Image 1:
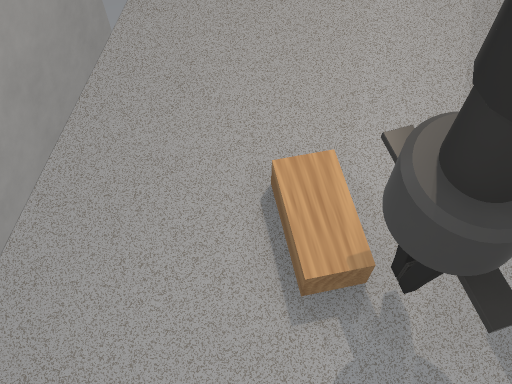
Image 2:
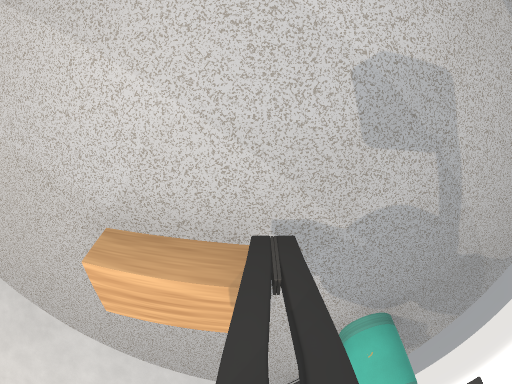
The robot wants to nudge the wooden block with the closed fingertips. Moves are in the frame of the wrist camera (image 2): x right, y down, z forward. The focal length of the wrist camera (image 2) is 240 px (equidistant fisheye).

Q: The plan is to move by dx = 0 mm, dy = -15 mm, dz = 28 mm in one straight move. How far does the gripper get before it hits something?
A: About 24 mm

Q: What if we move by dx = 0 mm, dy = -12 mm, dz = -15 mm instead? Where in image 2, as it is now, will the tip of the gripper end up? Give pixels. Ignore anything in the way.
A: [275, 225]

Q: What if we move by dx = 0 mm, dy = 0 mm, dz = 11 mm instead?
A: [271, 239]

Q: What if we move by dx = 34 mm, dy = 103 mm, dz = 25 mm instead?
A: [312, 362]
